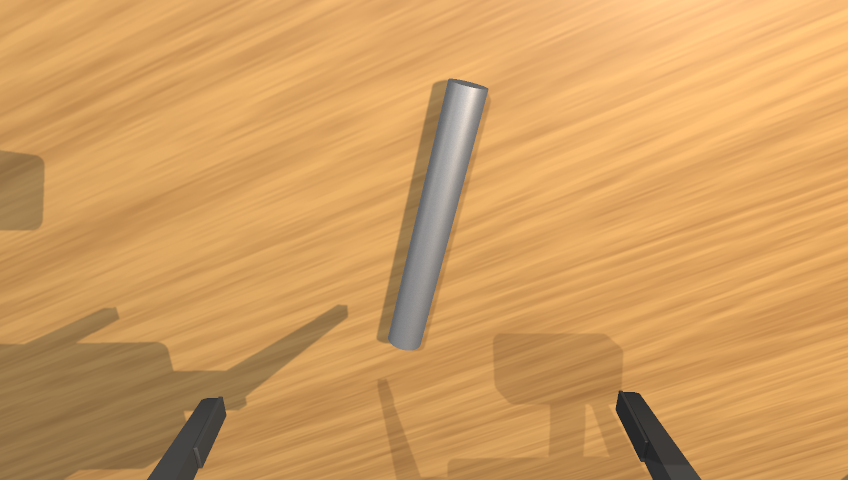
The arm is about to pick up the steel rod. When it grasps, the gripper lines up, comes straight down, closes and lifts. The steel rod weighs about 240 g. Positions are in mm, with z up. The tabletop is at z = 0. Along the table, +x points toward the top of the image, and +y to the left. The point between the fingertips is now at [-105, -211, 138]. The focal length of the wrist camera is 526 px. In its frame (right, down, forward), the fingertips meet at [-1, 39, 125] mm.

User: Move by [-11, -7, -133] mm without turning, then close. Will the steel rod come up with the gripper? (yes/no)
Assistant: yes

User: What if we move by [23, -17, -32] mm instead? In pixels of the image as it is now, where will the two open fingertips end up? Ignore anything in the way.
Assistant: [314, 258] and [651, 254]

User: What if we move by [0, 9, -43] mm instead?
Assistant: [240, 309] and [539, 305]

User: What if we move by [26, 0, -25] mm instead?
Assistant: [240, 261] and [599, 257]

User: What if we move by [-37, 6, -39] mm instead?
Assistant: [264, 410] and [543, 406]

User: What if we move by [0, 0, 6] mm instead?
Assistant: [216, 423] and [625, 417]

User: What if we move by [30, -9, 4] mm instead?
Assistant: [241, 304] and [689, 298]
